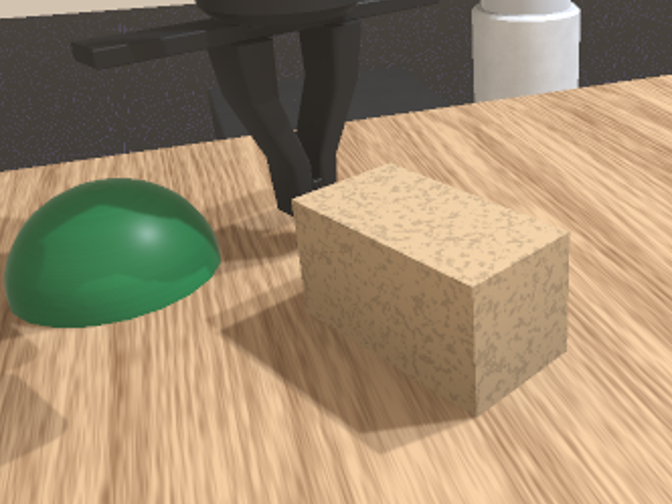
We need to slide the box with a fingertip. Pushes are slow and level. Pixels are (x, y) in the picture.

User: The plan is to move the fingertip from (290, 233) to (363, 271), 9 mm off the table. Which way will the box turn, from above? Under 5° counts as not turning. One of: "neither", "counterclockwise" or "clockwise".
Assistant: neither
